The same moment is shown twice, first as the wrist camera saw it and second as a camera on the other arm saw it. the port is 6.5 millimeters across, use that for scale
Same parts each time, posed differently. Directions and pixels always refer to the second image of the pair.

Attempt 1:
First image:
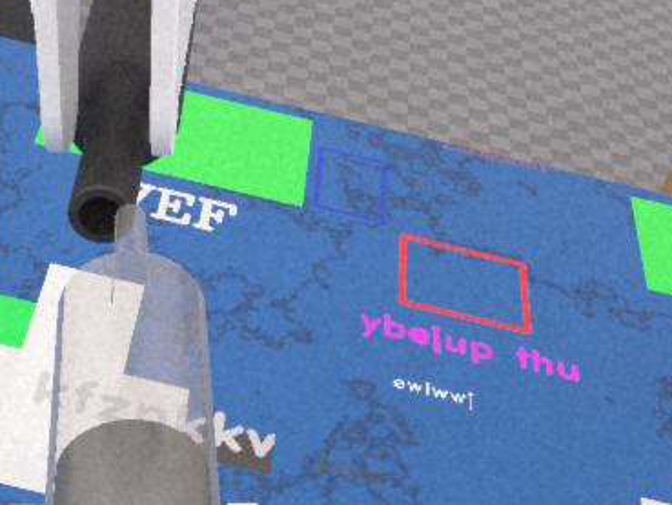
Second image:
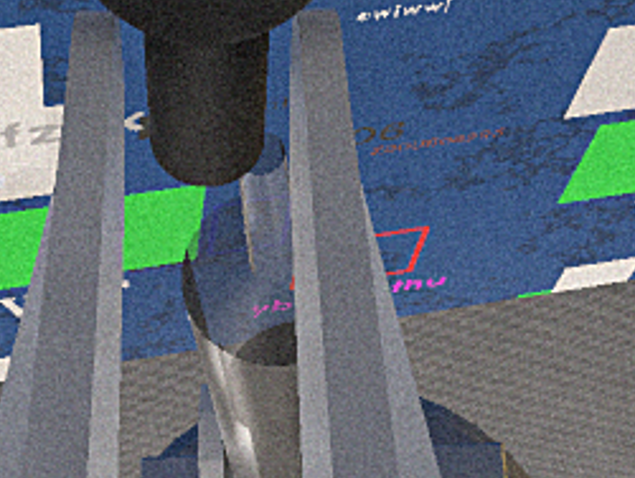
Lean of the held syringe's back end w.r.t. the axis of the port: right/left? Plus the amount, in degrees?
6° right
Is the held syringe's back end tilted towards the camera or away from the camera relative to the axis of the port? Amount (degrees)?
0°
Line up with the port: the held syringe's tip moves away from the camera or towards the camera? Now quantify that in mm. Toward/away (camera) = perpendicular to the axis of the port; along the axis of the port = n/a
0.6 mm away
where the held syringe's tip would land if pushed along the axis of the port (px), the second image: (260, 146)

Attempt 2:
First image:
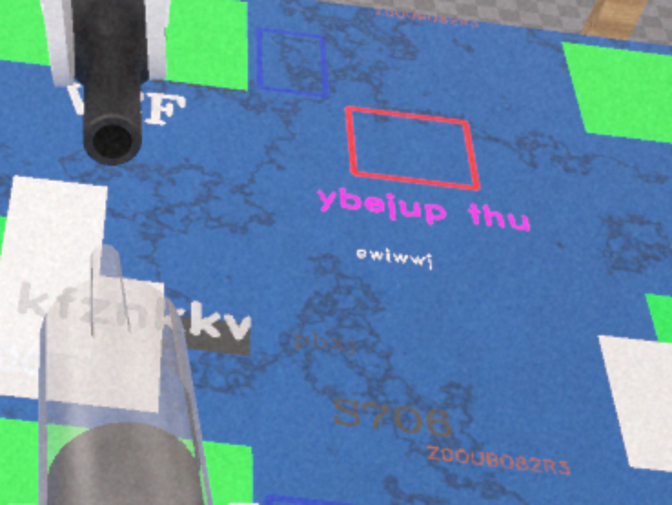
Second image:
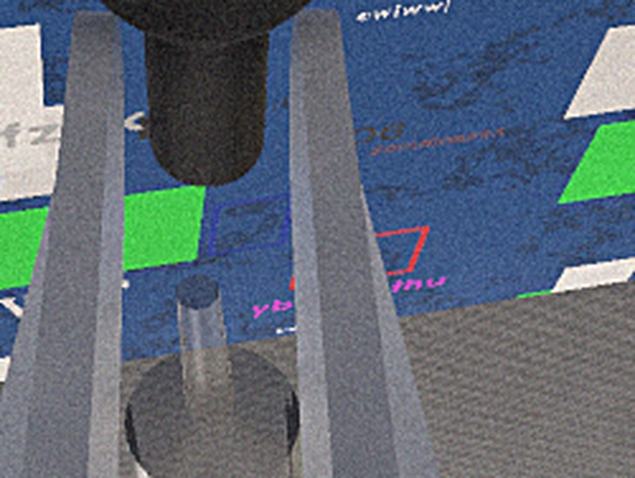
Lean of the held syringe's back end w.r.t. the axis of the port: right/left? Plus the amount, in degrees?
3° right
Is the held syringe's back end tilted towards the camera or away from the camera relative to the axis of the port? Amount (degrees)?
11° towards
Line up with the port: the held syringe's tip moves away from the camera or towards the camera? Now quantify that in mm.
0.4 mm away
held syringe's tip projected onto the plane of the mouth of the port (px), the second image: (194, 143)

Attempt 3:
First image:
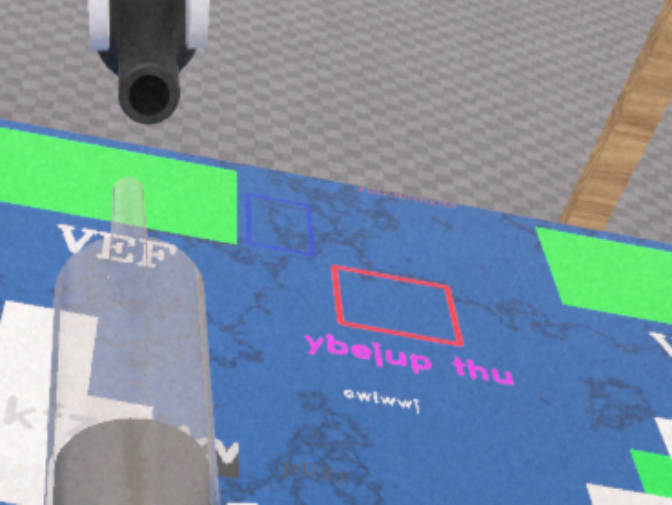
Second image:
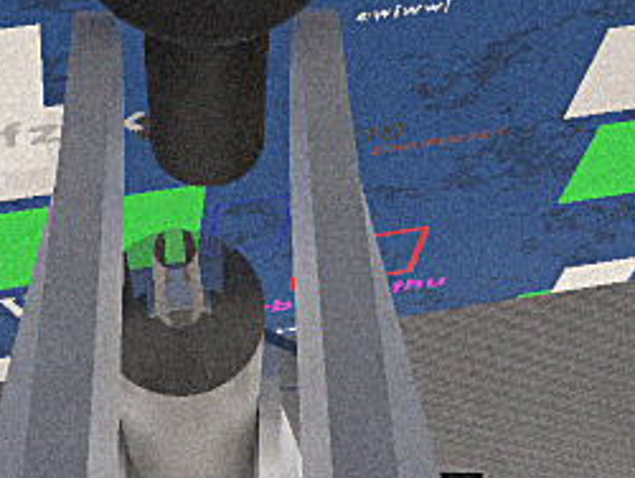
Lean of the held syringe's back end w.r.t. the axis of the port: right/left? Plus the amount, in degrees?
0°
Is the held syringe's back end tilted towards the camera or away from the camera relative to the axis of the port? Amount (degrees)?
9° away
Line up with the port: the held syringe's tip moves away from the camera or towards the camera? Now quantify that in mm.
3.0 mm towards
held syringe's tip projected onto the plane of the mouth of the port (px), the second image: (168, 110)

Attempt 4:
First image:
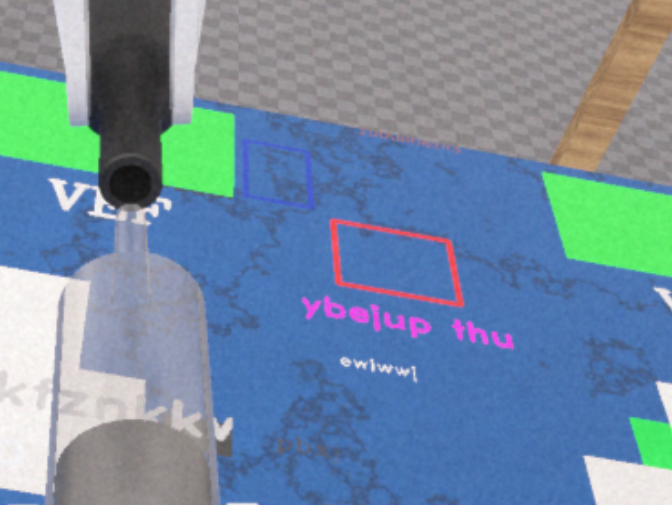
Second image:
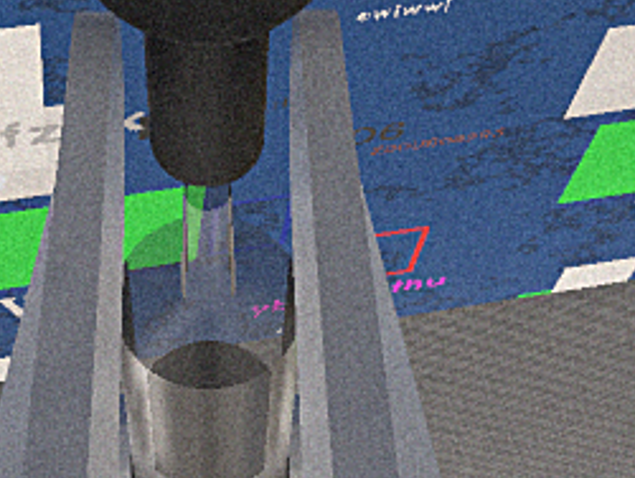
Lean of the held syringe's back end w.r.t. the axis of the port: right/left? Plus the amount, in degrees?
0°
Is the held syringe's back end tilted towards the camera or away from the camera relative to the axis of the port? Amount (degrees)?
0°
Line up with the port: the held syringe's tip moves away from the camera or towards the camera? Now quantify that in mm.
0.0 mm
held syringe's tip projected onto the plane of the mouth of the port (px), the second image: (207, 139)

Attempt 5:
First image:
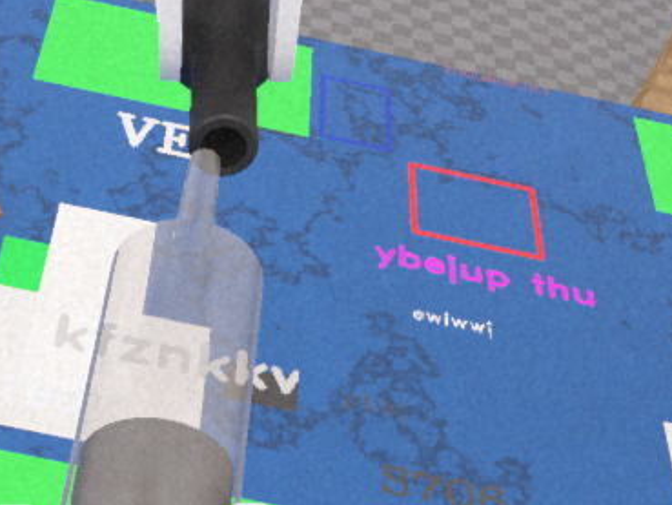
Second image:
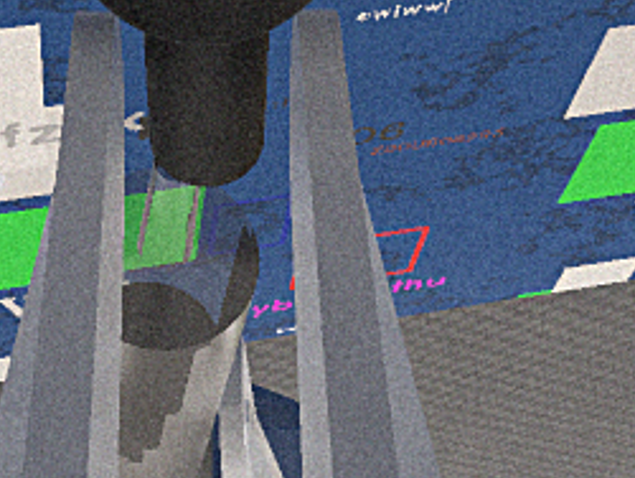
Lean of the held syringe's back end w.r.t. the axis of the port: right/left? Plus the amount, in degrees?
5° left
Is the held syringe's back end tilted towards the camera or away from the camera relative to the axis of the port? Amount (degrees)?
5° away
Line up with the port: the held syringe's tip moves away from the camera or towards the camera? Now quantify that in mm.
0.1 mm towards
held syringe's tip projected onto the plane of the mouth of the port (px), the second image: (177, 139)

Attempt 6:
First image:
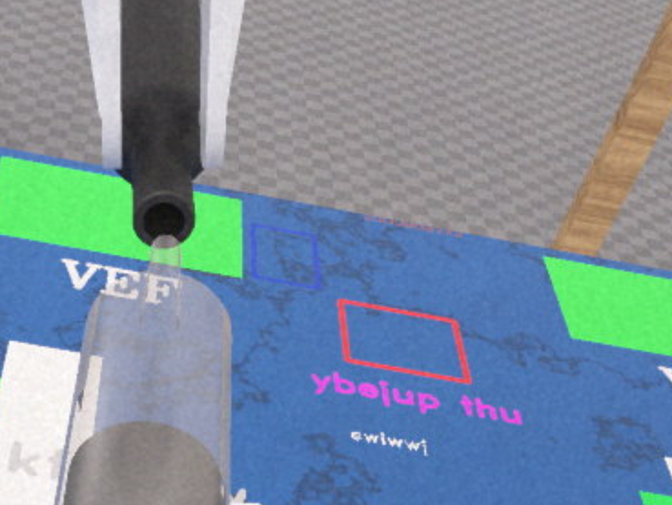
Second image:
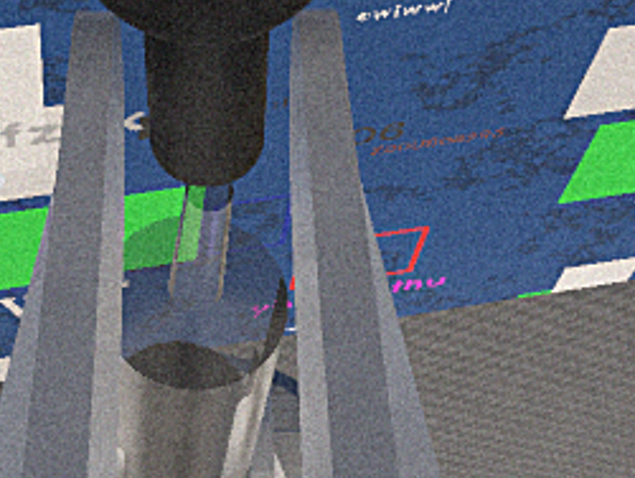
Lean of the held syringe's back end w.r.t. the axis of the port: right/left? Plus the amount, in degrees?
4° left
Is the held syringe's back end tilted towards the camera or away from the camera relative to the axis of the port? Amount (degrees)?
0°
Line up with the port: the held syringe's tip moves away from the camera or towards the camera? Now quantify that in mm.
0.2 mm away
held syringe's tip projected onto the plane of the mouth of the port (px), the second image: (209, 141)
